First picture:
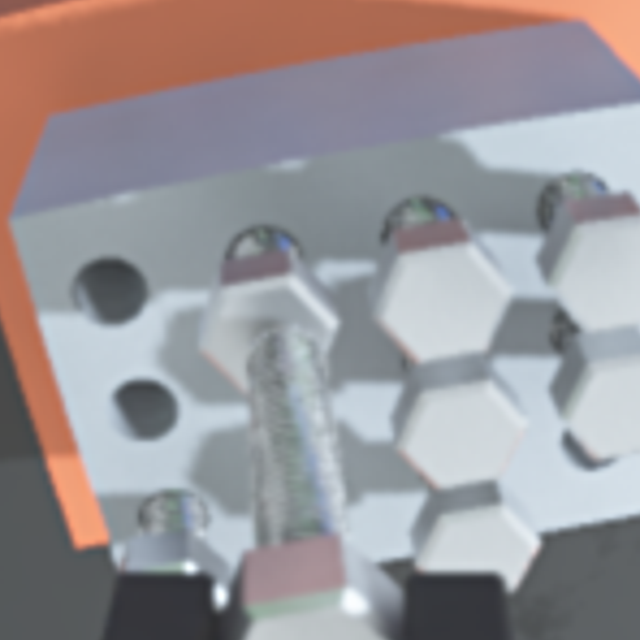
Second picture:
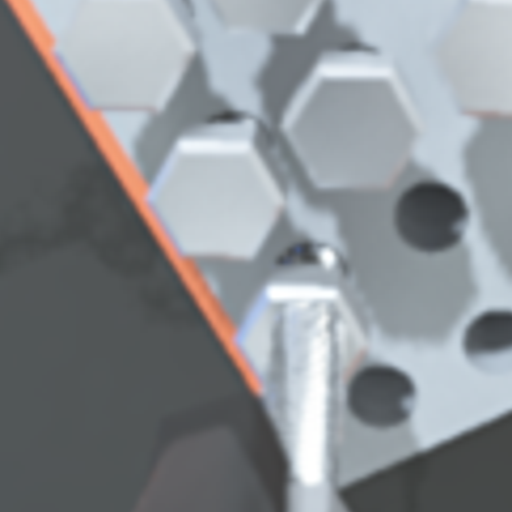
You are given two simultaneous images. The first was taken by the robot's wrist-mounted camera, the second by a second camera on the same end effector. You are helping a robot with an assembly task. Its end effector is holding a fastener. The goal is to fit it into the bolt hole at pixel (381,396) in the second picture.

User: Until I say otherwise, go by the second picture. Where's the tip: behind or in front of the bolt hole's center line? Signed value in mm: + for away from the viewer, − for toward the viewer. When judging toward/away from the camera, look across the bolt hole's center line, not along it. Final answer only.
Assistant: -22

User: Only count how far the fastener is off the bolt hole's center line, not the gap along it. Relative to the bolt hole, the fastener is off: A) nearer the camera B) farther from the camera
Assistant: A

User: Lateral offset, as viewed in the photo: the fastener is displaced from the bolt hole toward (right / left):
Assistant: Left

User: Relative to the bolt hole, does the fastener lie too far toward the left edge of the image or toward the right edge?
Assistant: It lies too far toward the left edge.

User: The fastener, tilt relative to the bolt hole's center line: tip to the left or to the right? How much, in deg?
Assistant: 0.0 degrees

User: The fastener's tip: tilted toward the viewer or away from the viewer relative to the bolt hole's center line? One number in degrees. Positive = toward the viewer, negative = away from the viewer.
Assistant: 0.0

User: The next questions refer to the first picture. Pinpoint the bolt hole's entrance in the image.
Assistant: x=110, y=292

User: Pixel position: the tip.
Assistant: x=286, y=359

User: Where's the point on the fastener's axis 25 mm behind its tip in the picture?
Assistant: x=295, y=467

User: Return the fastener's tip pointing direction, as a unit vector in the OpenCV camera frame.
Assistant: [-0.09, -0.56, 0.82]

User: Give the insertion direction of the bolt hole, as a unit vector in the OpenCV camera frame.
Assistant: [-0.09, -0.56, 0.82]

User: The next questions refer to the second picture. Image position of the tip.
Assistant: x=308, y=334

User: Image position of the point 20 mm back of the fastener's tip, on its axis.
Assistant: x=299, y=407

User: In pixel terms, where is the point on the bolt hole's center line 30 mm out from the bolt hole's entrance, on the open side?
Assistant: x=380, y=500

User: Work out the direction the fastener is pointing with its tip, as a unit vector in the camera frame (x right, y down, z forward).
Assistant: [0.03, -0.49, 0.87]

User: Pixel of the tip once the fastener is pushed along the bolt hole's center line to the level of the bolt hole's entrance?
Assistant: x=318, y=260

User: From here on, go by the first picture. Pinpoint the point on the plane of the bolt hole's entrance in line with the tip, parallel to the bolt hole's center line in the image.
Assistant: x=278, y=273

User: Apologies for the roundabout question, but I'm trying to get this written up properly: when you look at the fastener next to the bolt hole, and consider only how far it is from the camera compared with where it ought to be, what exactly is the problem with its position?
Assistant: It's too close to the camera

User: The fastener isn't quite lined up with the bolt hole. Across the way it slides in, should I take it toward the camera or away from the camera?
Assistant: away
